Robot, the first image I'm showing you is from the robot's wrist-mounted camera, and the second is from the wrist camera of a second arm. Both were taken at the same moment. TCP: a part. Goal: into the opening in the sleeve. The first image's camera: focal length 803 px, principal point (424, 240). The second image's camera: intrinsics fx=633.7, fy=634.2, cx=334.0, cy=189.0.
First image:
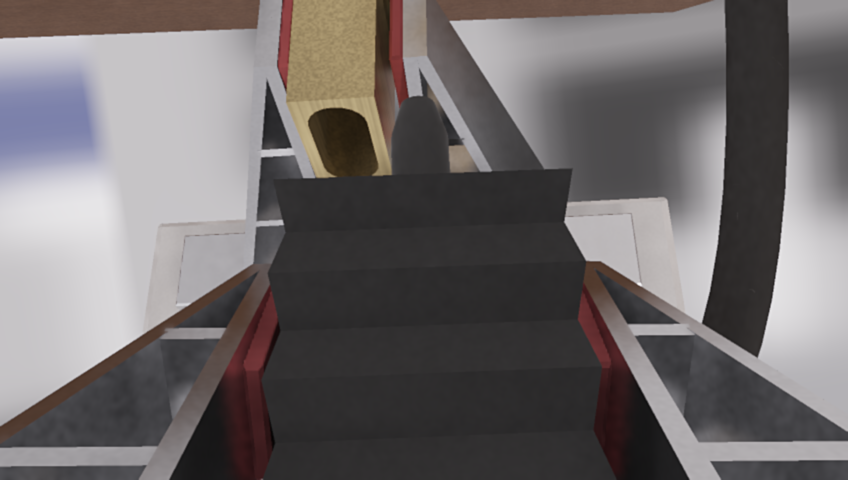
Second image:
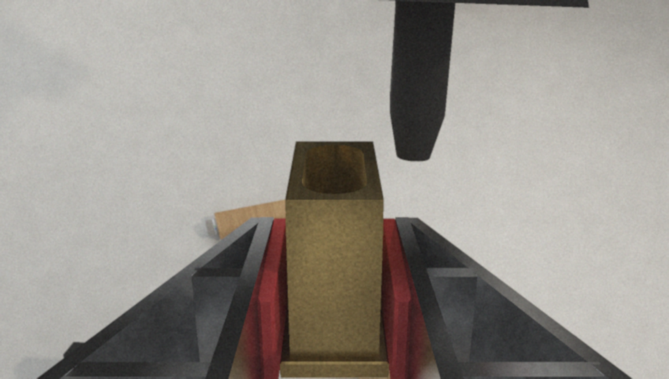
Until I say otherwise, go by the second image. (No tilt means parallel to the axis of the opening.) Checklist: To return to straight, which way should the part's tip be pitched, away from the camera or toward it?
The tip should be pitched 2° away from the camera.
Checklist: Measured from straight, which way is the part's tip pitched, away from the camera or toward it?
The tip is pitched 2° toward the camera.
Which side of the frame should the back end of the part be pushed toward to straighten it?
Left
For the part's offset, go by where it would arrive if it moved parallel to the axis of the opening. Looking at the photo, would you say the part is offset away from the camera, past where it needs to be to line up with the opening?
Yes
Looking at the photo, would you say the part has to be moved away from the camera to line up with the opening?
No
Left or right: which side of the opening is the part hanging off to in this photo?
right
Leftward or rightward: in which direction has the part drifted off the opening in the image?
Rightward
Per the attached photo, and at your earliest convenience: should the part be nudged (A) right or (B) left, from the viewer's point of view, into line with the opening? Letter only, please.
B
